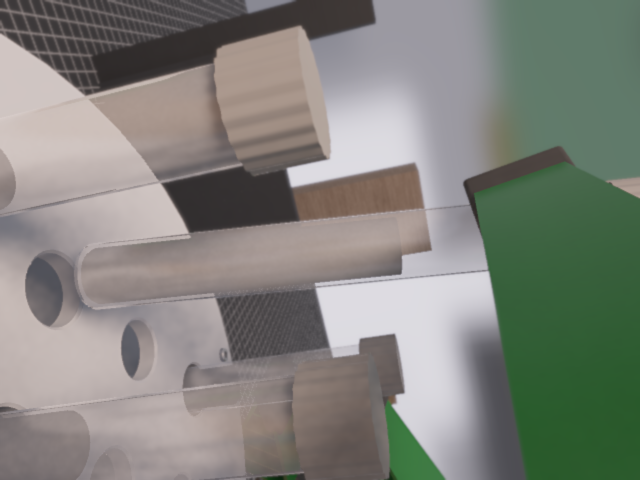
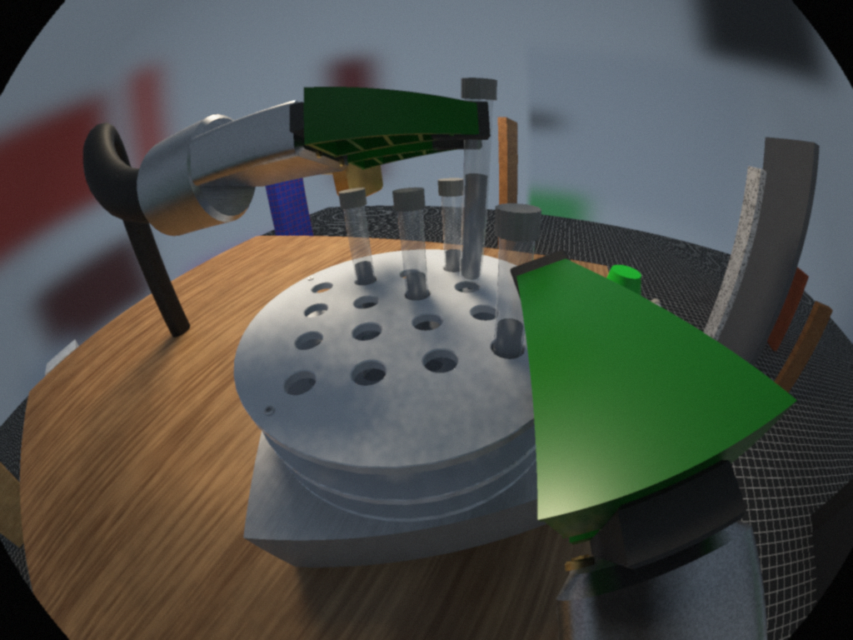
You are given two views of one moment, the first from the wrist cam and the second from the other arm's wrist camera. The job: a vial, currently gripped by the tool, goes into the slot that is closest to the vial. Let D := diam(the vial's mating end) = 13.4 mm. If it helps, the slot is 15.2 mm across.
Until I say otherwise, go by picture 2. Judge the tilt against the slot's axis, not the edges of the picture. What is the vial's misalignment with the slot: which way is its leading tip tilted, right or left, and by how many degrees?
Left, 3.5 degrees
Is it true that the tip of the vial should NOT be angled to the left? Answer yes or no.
yes
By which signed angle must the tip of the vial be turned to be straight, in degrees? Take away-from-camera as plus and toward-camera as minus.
-7.8°
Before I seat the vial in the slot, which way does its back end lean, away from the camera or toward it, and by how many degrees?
Toward the camera, by 7.8 degrees.
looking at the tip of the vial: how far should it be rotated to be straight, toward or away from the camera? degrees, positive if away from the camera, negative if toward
-7.8°
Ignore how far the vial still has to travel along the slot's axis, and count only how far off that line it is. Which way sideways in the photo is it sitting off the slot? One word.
right
